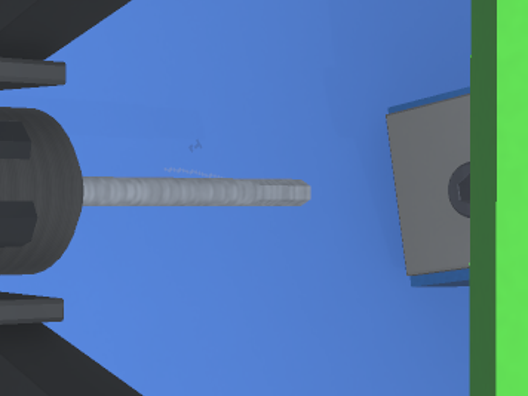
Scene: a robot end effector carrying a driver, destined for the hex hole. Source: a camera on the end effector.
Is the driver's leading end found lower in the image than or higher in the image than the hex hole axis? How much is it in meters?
0.001 m lower

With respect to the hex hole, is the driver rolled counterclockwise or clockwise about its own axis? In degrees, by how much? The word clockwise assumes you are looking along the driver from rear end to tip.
9.9 deg clockwise

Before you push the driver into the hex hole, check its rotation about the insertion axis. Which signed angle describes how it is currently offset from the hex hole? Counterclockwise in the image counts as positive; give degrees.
-9.9°

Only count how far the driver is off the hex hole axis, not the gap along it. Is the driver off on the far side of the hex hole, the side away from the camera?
Yes

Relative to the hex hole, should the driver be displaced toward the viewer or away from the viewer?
Toward the viewer

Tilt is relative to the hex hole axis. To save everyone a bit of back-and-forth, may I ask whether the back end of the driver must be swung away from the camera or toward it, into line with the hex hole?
Away

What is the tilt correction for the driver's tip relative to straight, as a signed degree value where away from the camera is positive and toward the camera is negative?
-1.8°

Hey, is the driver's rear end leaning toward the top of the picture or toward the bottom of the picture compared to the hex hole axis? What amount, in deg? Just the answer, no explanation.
1.1 deg down

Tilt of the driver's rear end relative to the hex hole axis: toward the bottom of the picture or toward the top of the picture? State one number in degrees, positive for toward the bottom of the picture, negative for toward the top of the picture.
1.1
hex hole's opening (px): (471, 189)
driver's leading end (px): (302, 192)
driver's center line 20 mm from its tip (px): (196, 192)

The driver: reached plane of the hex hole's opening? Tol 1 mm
no
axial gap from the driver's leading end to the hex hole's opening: 0.029 m
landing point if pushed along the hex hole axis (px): (439, 197)
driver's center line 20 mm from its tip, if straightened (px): (193, 188)
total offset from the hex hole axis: 0.005 m
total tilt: 2.1 deg
